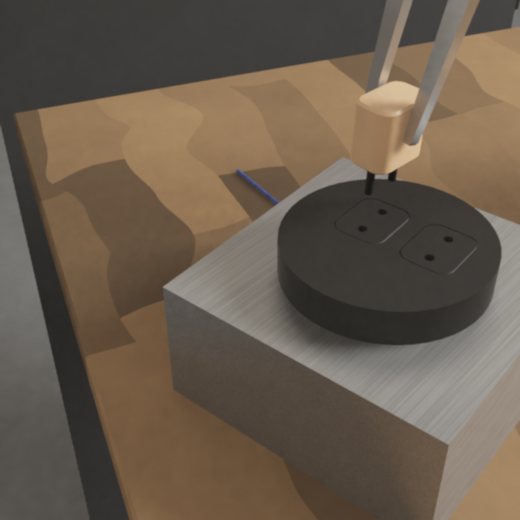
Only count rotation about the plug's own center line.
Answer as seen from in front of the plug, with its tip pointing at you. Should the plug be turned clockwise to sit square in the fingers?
No
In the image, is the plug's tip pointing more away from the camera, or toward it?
Away
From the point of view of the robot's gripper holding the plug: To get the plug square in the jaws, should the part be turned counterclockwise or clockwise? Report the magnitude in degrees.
Clockwise, 10°
